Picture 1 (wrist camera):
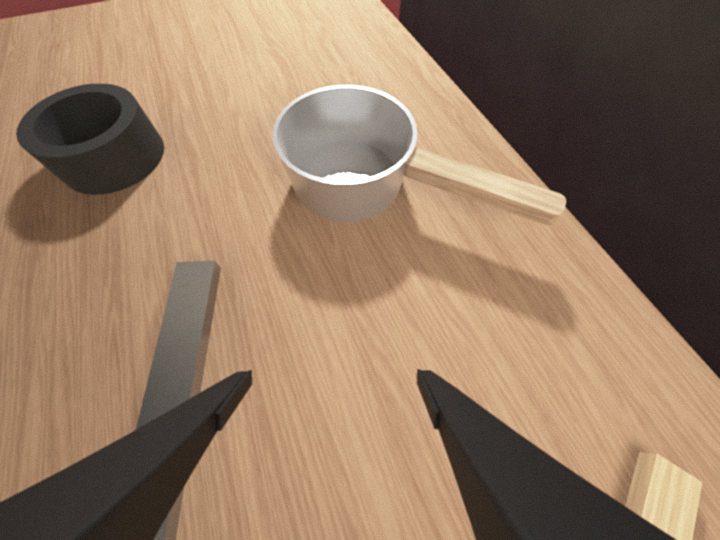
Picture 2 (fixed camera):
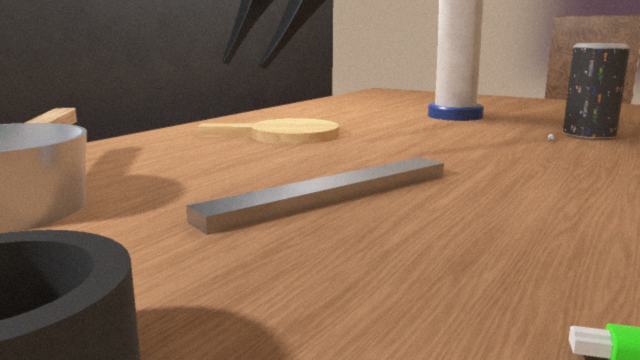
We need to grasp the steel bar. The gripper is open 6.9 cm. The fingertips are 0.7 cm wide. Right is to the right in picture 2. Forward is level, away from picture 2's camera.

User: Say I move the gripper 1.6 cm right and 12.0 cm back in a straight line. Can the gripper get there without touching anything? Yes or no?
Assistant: Yes
